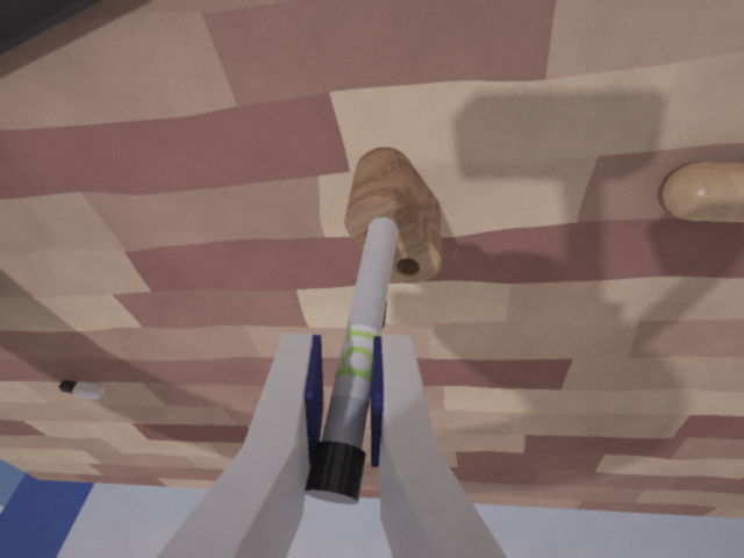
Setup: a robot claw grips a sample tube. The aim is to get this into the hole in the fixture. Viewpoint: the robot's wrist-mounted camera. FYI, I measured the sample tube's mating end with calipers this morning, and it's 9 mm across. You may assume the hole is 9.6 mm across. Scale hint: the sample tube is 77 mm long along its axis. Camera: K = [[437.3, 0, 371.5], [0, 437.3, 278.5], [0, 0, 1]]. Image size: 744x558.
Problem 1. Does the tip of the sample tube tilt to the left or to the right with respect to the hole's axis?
right
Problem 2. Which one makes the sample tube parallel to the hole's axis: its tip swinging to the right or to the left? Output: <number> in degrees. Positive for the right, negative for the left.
-3.2
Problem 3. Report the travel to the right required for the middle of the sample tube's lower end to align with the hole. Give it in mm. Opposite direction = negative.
9.6
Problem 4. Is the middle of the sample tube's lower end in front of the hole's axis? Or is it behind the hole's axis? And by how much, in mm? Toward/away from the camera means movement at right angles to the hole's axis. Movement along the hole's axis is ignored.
40.3 mm in front
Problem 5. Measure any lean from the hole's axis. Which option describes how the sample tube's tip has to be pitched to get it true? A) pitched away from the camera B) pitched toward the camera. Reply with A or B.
A
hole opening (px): [407, 268]
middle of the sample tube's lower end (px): [383, 226]
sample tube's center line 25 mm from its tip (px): [371, 292]
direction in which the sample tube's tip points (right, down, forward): [0.16, -0.79, 0.59]
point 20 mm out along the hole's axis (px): [405, 305]
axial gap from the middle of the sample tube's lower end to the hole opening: 23.9 mm
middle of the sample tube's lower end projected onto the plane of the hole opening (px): [389, 182]
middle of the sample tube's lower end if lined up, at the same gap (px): [404, 312]
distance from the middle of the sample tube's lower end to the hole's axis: 41.4 mm
